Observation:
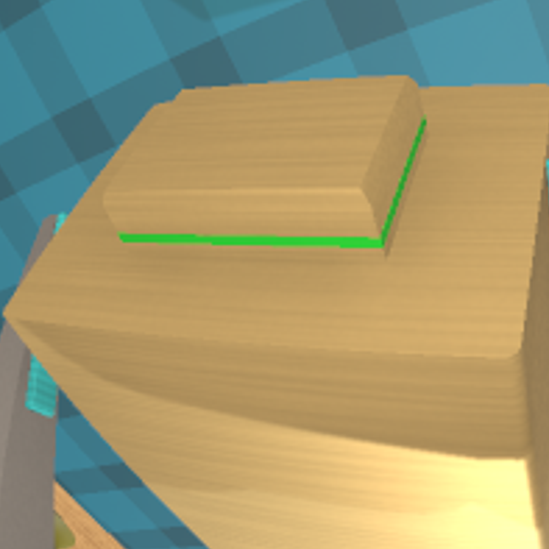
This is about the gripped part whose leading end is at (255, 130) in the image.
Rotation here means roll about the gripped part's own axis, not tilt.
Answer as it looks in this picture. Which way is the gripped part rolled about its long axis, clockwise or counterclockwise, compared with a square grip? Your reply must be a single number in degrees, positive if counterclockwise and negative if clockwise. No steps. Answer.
-8

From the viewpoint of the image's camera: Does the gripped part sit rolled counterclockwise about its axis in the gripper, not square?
No
